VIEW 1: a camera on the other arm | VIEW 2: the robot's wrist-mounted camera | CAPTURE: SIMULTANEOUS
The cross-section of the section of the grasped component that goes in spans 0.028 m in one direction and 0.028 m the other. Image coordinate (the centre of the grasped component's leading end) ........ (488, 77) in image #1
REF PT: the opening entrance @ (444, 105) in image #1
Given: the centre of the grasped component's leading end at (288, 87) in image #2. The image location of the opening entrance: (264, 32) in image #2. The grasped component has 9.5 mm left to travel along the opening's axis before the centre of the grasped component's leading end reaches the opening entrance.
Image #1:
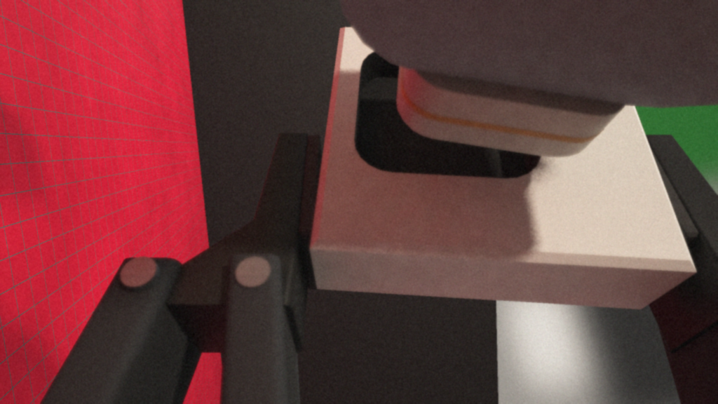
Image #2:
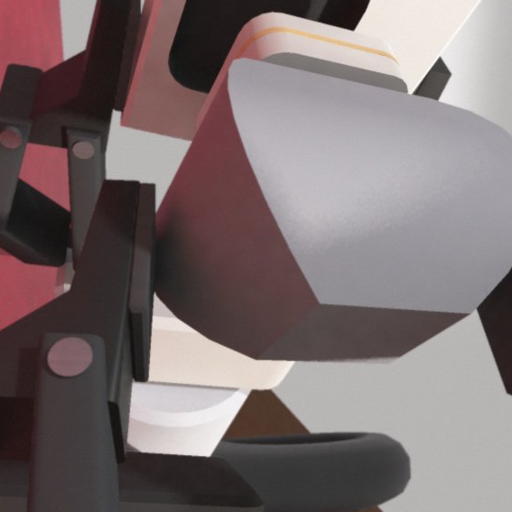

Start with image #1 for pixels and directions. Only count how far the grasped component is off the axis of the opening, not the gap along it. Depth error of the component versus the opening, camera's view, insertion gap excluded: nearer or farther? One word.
nearer

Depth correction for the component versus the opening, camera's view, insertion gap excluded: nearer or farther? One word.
farther

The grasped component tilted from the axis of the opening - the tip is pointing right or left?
left

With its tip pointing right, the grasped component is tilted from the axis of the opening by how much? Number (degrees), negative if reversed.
-7

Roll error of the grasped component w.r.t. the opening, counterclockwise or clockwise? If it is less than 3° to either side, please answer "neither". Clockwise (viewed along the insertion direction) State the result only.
neither

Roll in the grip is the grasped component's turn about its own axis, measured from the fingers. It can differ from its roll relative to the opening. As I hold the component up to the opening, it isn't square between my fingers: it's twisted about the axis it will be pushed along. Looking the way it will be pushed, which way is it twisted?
Clockwise

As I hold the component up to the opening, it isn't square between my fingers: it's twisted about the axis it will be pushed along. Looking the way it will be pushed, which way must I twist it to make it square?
Counterclockwise

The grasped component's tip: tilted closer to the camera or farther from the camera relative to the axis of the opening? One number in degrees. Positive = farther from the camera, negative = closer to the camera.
+2

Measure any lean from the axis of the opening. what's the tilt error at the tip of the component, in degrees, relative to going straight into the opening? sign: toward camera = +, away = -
-2°

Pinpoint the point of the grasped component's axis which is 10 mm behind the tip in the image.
(515, 24)

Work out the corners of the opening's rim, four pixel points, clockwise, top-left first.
(362, 45), (521, 52), (547, 180), (351, 170)

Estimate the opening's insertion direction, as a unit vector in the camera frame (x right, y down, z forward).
[0.00, 0.55, 0.84]

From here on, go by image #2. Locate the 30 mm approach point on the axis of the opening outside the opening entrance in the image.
(284, 148)

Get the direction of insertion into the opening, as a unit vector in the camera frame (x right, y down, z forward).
[-0.01, -0.80, 0.60]

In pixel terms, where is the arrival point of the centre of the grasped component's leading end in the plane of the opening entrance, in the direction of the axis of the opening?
(282, 55)

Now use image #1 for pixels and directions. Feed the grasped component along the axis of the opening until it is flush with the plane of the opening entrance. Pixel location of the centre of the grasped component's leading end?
(474, 121)

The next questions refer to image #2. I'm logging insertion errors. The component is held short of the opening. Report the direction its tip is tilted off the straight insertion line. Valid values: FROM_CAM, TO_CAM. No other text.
TO_CAM

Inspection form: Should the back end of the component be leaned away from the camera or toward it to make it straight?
The back end should be leaned 7° toward the camera.
